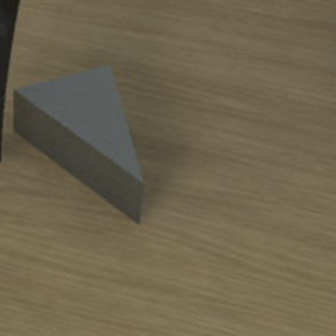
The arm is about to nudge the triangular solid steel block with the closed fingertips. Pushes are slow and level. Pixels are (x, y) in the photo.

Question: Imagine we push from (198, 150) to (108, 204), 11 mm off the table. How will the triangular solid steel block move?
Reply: It slides, and turns clockwise by about 20° (seen from above).
